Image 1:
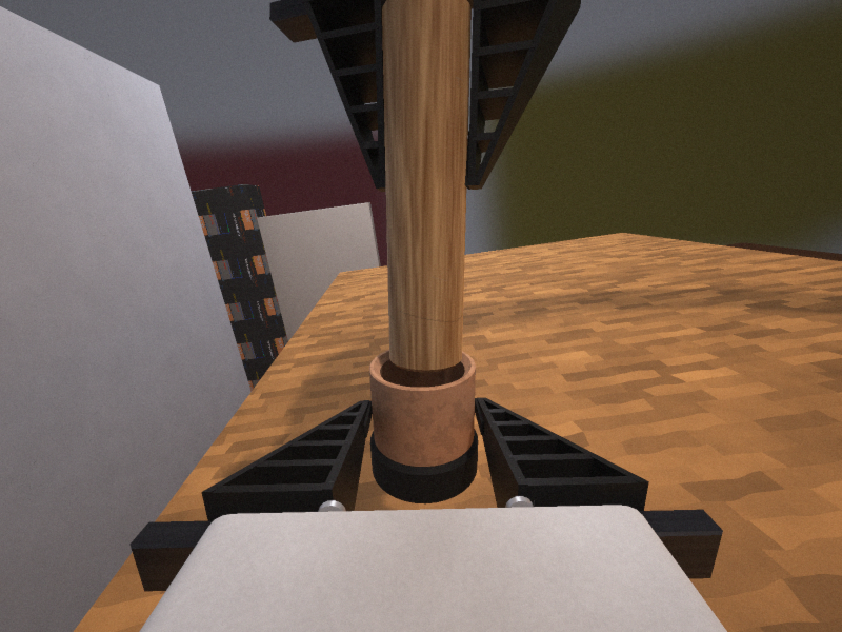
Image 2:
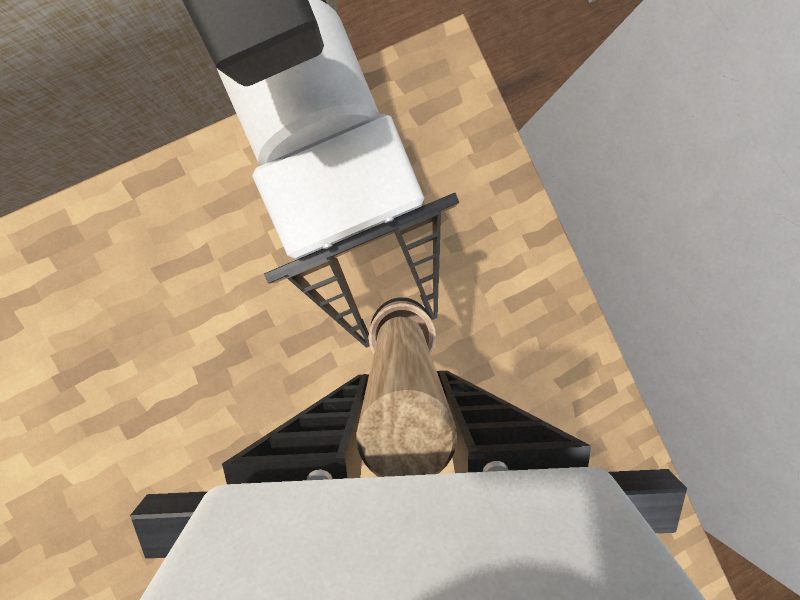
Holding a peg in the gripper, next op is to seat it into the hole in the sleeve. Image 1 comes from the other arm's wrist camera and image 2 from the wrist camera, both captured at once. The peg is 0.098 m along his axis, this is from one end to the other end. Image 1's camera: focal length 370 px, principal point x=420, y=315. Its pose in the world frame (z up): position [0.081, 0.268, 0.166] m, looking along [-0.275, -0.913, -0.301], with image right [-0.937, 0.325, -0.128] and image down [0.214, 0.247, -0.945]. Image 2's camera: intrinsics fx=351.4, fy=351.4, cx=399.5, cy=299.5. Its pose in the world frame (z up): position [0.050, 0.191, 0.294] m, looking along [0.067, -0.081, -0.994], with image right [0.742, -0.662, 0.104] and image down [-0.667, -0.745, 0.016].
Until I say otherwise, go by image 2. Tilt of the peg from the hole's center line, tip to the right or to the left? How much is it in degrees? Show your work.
Tip at x=400, y=339
50 mm back along its center line: x=402, y=371
If it were straight, that would be at x=401, y=361
The difference has a component of 1.2 px to the right
At about 2.72 px/mm, that's 1.2 / 2.72 = 0.4 mm
Its tail end leans asin(0.4 / 50) = 0° that way
Final answer: 0°
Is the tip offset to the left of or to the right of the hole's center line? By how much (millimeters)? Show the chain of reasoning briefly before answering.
Tip at x=400, y=339, hole at x=402, y=337
Gap along the axis ≈ 1.0 mm
Pushed straight in, it lands at x=400, y=338
Its miss has a component of 1.8 px to the left
Scale that way ≈ 1.95 px/mm
Offset = 1.8 / 1.95 = 0.9 mm
Final answer: left, 0.9 mm
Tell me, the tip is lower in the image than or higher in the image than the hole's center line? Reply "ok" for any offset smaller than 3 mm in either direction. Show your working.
Tip at x=400, y=339, hole at x=402, y=337
Gap along the axis ≈ 1.0 mm
Pushed straight in, it lands at x=400, y=338
Its miss has a component of 1.5 px toward the bottom of the picture
Scale that way ≈ 1.94 px/mm
Offset = 1.5 / 1.94 = 0.8 mm
Final answer: ok
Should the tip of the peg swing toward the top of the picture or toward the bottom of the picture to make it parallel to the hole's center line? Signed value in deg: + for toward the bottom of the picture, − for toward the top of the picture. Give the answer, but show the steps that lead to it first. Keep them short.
Tip at x=400, y=339
50 mm back along its center line: x=402, y=371
If it were straight, that would be at x=401, y=361
The difference has a component of 10.6 px toward the bottom of the picture
At about 2.69 px/mm, that's 10.6 / 2.69 = 3.9 mm
Its tail end leans asin(3.9 / 50) = 4° that way, so its tip points toward the top of the picture
Final answer: 4
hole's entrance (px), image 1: x=422, y=363
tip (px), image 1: x=425, y=359
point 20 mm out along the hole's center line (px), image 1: x=420, y=304
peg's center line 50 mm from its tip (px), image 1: x=426, y=200
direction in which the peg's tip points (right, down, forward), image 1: [0.00, 0.97, 0.24]
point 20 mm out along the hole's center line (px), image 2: x=402, y=344
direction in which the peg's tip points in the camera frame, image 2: [-0.01, -0.13, 0.99]
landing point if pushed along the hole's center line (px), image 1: x=425, y=362
